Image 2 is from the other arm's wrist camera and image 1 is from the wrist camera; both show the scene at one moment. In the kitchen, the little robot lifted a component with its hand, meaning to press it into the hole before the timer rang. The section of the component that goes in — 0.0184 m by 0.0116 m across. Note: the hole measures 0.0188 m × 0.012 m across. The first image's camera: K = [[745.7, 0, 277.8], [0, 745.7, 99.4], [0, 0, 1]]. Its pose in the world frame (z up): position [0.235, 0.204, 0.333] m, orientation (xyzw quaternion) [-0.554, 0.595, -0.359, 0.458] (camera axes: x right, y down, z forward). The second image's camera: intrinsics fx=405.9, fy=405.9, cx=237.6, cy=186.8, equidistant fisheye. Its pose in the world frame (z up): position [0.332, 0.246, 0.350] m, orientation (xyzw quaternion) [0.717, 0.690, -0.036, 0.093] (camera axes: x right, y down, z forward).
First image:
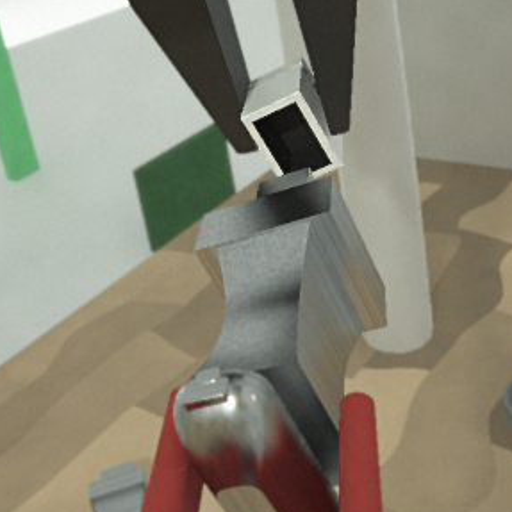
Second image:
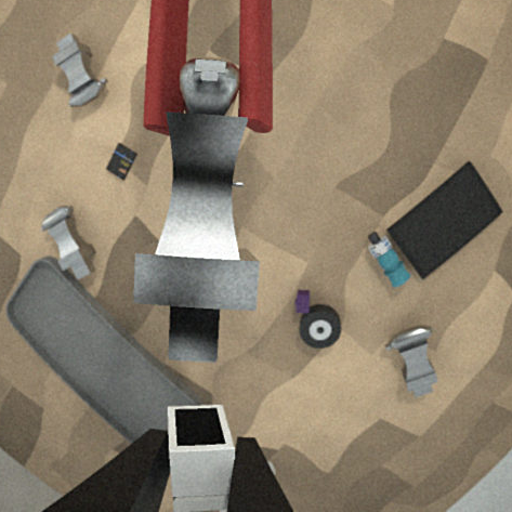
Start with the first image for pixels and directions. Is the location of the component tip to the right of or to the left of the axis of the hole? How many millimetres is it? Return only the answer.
right, 3.1 mm
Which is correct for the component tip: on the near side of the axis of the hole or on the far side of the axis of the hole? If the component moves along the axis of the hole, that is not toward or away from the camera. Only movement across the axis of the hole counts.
far side
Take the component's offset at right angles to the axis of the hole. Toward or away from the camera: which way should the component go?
Toward the camera
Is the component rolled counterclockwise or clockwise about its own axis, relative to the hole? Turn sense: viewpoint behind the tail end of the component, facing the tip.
clockwise
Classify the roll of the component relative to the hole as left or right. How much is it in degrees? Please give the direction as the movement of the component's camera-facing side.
right, 5°
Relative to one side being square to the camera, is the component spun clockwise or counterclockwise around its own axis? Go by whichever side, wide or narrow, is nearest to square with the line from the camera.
counterclockwise
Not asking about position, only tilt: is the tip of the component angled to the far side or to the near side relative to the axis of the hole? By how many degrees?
near side, 4°
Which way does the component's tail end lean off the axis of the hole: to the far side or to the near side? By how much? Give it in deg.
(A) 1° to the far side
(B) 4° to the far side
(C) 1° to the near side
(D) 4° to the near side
B
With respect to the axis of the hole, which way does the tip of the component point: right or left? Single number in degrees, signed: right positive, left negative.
1
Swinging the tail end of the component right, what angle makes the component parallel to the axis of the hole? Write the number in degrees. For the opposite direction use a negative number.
1
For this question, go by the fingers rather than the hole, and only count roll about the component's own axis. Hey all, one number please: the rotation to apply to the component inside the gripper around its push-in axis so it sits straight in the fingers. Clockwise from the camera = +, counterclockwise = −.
22°
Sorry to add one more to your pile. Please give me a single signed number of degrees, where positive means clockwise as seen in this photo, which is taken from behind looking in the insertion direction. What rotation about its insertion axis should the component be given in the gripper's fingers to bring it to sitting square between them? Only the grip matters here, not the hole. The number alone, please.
22
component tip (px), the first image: (301, 205)
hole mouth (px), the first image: (292, 143)
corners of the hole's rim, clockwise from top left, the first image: (251, 122), (295, 101), (332, 163), (289, 182)
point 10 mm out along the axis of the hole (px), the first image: (290, 164)
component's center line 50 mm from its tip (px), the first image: (280, 395)
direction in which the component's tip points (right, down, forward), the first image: [0.09, -0.48, 0.87]
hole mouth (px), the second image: (198, 425)
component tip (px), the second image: (193, 349)
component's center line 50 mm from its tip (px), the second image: (204, 155)
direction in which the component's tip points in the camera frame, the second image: [-0.06, 1.00, -0.06]
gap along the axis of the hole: 20.7 mm
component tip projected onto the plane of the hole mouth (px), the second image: (195, 416)
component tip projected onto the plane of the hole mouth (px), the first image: (303, 158)
